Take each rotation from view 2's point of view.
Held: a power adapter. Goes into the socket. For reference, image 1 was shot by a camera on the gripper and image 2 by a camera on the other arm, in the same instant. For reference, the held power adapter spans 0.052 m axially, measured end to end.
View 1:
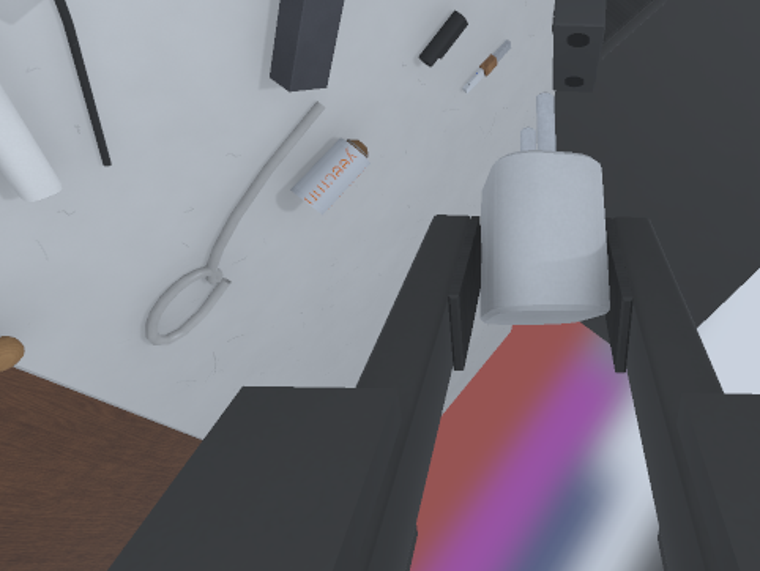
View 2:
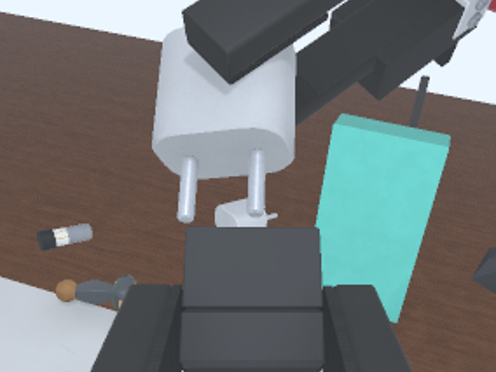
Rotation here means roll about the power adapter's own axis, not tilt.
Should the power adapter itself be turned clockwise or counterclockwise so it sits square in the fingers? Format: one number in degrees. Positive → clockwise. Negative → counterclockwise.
14
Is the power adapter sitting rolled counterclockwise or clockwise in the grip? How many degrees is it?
Counterclockwise, 14°
